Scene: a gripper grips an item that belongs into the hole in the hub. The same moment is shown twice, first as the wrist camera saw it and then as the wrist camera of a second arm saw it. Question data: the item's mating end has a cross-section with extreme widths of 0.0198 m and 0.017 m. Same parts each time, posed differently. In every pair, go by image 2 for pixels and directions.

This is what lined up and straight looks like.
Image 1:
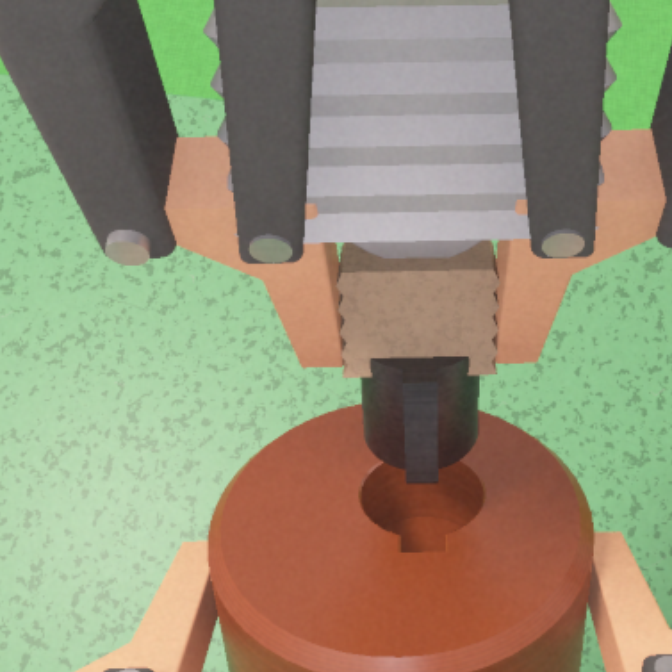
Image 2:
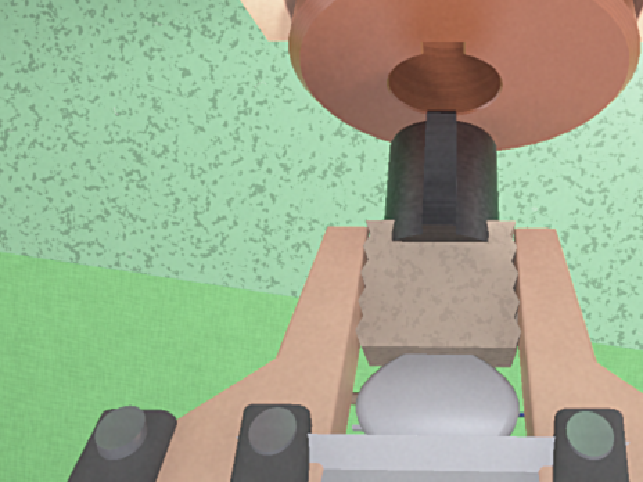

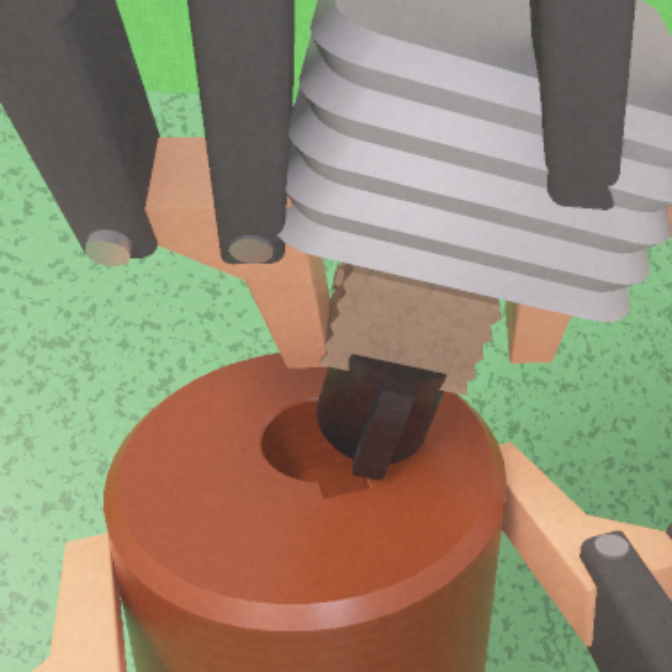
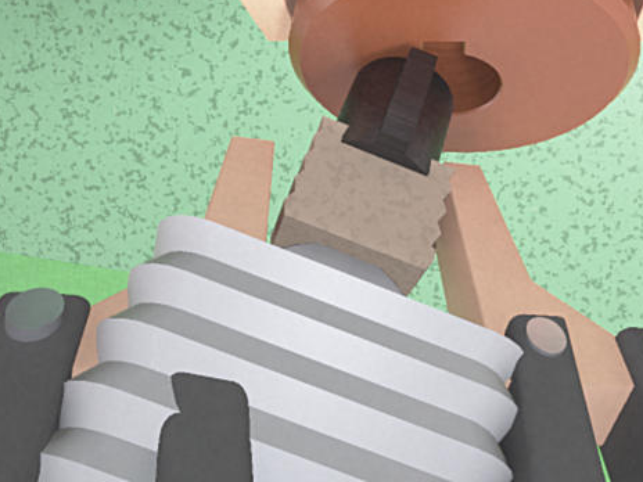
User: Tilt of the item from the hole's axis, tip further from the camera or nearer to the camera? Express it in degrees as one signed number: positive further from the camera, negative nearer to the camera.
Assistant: 10
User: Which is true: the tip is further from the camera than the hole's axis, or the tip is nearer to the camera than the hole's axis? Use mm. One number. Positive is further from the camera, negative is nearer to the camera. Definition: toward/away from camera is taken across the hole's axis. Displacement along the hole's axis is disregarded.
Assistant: -1.4
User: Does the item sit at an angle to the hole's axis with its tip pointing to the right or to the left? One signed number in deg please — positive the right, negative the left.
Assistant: 12
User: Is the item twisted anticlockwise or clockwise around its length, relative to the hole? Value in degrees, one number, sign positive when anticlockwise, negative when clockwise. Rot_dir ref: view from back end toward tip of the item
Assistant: -20
